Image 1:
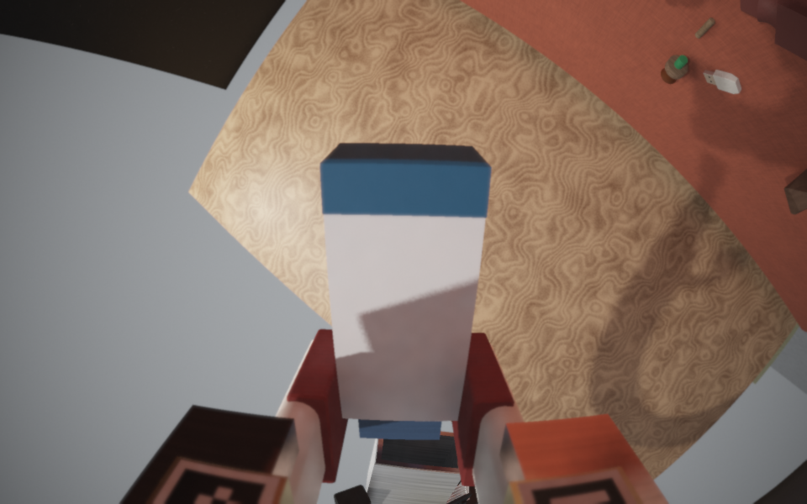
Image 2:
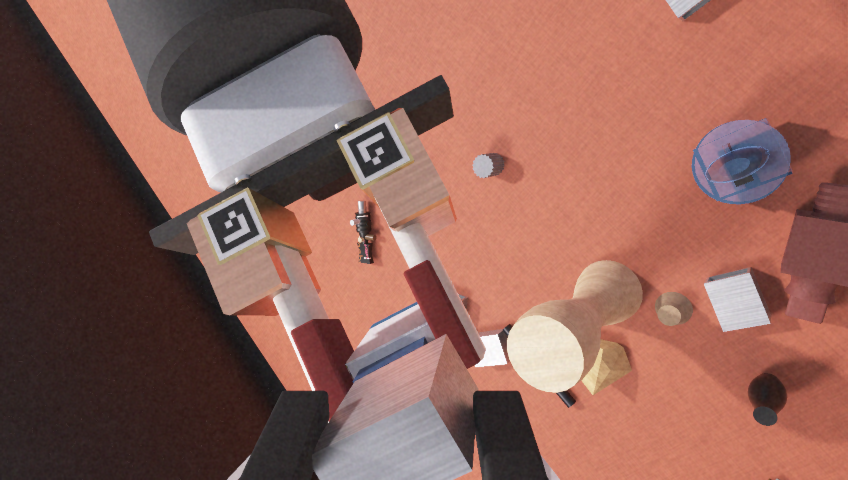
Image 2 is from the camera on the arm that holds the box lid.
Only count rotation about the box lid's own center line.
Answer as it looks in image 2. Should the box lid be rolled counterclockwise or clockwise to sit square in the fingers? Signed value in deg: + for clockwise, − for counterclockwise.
+30
